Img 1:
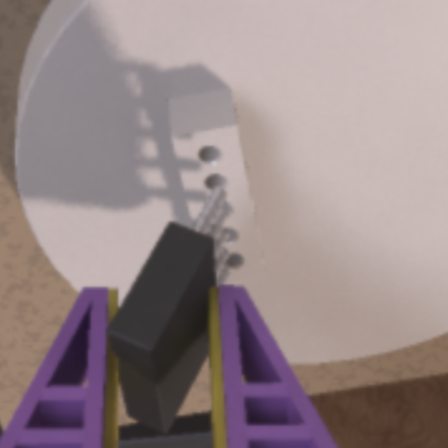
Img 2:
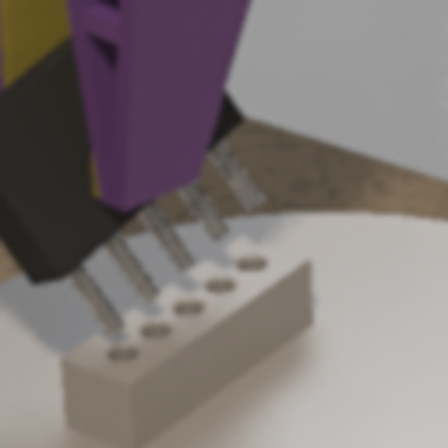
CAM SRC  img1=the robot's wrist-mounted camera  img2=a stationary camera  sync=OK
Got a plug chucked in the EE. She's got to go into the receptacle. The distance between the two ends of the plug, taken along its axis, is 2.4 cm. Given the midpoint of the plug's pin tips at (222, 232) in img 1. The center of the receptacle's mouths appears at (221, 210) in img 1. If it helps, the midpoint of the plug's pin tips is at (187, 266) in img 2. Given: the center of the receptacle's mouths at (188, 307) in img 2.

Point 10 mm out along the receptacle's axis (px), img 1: (227, 263)
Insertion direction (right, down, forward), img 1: [-0.07, -0.68, 0.73]
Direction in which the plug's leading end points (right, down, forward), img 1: [0.44, -0.77, 0.46]
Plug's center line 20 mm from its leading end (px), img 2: (69, 101)
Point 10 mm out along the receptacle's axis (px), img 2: (183, 218)
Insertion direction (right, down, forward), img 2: [-0.02, 0.87, 0.50]
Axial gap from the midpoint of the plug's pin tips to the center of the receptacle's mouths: 4.4 mm
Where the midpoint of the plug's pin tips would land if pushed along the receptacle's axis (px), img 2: (189, 305)
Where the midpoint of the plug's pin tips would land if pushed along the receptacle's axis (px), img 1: (220, 209)

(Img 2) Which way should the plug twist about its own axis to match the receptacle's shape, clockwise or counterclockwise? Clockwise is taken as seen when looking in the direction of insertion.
Counterclockwise

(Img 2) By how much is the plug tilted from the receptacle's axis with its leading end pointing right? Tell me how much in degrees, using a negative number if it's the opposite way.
+31.1

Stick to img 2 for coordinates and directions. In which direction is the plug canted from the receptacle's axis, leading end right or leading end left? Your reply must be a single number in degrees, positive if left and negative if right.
-31.1

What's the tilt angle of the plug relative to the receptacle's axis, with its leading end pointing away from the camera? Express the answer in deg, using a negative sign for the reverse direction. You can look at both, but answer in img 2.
-14.2
